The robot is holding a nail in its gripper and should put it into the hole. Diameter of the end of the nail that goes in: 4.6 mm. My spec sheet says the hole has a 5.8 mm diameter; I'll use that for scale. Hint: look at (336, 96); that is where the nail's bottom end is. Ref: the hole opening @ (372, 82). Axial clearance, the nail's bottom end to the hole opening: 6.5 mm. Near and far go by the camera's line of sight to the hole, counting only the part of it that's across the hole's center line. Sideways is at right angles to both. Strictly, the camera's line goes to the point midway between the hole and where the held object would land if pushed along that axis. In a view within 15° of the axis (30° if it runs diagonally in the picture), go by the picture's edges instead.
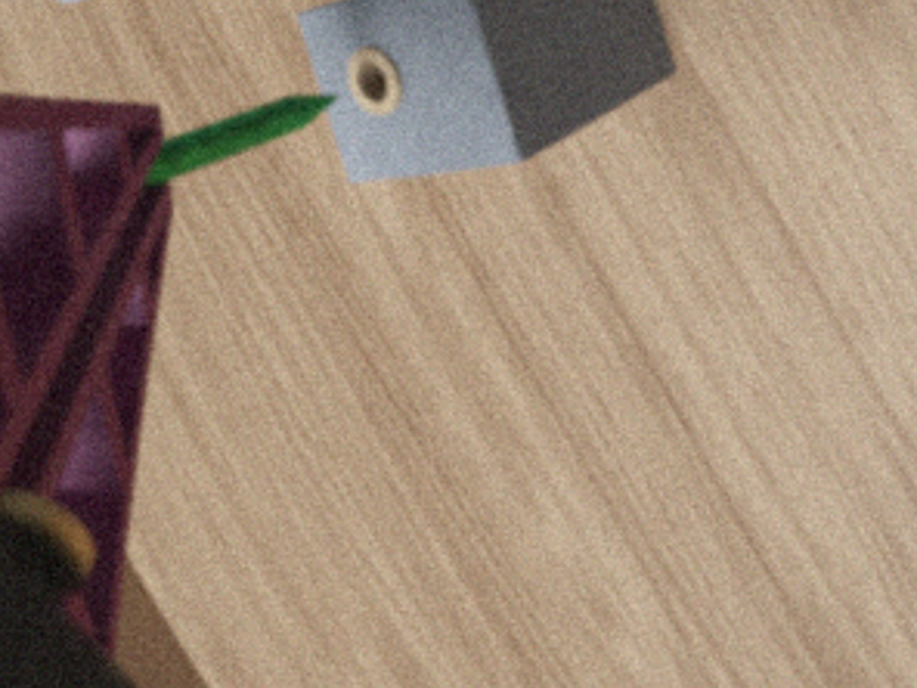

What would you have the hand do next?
It's lined up and straight, so slide it straight in.
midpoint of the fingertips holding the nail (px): (150, 157)
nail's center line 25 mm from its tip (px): (178, 155)
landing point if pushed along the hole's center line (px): (372, 82)
